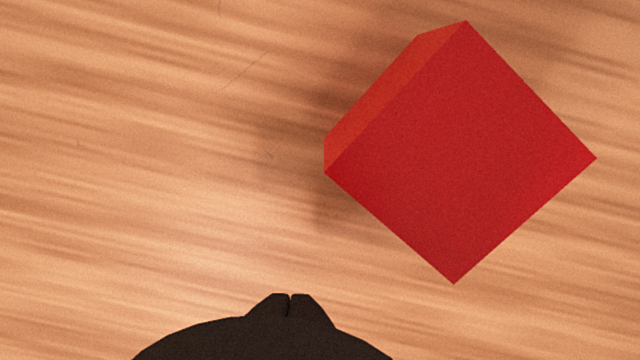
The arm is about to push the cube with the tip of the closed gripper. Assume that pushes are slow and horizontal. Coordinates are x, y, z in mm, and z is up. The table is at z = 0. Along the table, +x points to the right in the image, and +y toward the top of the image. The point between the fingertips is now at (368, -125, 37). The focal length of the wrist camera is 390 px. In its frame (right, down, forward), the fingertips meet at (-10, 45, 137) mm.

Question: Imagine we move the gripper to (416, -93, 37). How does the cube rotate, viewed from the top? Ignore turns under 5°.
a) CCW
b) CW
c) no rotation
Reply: a

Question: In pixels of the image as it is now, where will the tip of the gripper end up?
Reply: (436, 225)

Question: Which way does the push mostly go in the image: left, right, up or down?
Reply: right

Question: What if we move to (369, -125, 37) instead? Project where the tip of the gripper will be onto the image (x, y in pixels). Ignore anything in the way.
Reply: (295, 308)

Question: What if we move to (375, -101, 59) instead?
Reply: (307, 280)

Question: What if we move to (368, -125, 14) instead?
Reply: (295, 275)

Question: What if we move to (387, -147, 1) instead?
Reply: (340, 303)

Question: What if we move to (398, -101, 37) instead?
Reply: (378, 245)

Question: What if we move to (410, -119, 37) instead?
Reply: (412, 293)

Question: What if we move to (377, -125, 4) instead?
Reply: (317, 263)
